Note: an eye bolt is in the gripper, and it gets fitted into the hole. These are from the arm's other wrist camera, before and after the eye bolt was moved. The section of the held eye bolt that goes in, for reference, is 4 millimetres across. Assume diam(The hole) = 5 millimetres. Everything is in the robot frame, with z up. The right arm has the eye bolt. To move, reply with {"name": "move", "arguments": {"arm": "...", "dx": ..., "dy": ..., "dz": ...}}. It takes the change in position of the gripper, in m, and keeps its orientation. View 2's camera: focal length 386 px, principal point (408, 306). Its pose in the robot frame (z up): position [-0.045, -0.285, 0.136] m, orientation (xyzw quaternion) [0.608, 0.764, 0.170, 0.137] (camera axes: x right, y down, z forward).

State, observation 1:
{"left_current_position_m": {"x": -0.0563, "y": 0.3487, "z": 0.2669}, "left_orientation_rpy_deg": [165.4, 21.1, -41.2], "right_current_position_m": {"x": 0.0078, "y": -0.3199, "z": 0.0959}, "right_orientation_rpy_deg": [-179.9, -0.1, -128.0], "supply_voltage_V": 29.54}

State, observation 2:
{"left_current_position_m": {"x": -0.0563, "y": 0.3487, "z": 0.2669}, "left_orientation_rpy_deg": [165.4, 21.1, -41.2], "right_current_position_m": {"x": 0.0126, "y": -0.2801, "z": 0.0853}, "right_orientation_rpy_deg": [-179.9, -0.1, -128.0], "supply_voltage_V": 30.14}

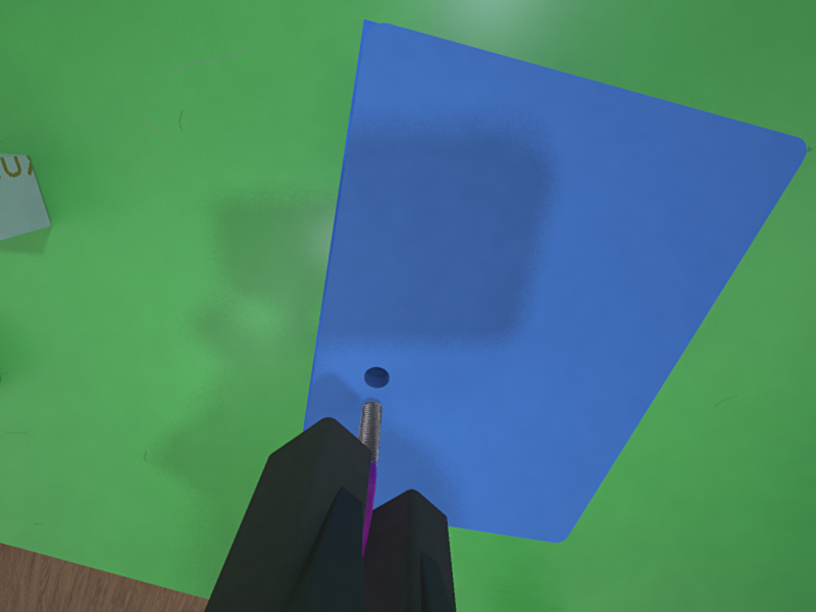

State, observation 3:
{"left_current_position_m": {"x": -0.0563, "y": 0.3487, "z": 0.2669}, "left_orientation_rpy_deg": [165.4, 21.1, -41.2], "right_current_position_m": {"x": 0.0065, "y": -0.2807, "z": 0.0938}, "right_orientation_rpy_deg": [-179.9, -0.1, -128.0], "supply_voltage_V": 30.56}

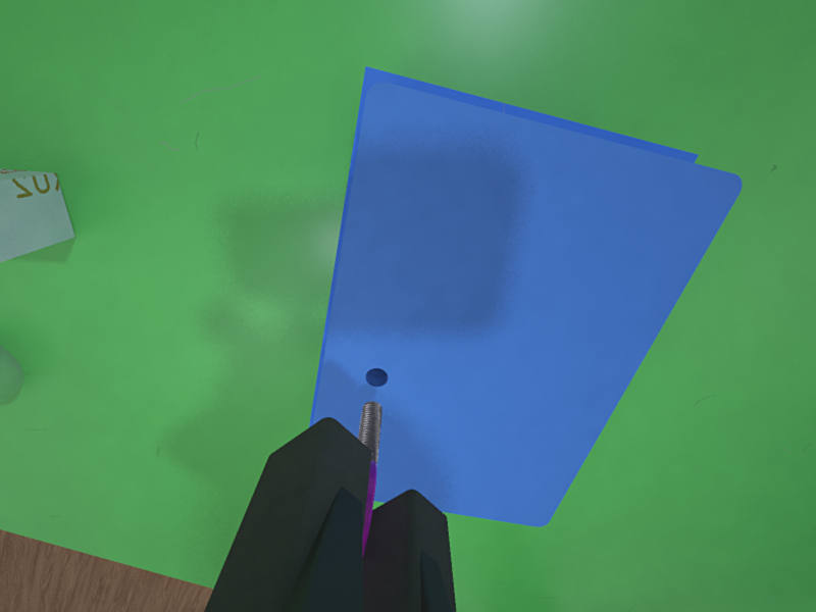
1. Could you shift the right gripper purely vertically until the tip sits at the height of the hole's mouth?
{"name": "move", "arguments": {"arm": "right", "dx": 0.0000, "dy": 0.0000, "dz": -0.0102}}

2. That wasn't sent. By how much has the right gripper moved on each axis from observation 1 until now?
{"x": -0.0013, "y": 0.0392, "z": -0.0021}
